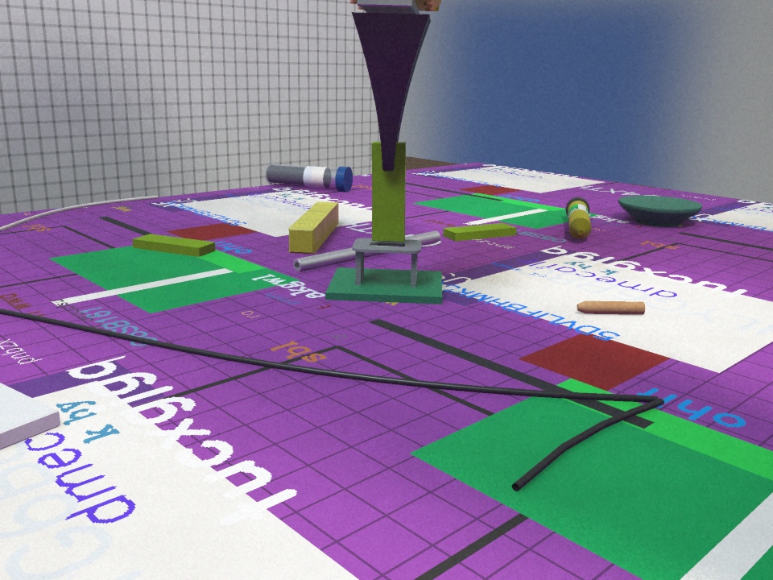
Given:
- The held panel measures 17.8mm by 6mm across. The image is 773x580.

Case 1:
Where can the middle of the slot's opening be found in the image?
(387, 244)

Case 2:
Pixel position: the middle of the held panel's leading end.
(388, 239)

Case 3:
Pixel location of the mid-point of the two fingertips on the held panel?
(388, 169)

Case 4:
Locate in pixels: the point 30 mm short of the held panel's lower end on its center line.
(388, 185)

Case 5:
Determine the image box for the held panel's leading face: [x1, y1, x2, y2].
[372, 238, 404, 241]

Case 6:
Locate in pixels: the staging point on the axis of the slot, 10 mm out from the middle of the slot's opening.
(387, 226)

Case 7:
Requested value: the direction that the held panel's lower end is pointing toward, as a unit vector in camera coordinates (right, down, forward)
[0.00, 0.95, 0.31]

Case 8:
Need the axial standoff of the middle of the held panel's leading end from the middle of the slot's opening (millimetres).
2.2 mm

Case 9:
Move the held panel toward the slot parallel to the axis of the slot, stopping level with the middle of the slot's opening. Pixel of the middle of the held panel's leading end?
(388, 243)

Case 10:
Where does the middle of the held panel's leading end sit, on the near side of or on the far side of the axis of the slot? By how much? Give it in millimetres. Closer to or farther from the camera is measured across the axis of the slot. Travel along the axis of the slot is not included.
Hard to tell from this view: probably between 2.0 mm to the near side and 8.0 mm to the far side. I'd look again from closer, or from another side.

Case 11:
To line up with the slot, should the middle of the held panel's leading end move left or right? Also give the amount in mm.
left, 0.5 mm

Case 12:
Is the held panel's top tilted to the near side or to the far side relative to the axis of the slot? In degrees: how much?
near side, 1°

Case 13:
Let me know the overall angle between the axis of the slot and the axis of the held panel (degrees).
1°
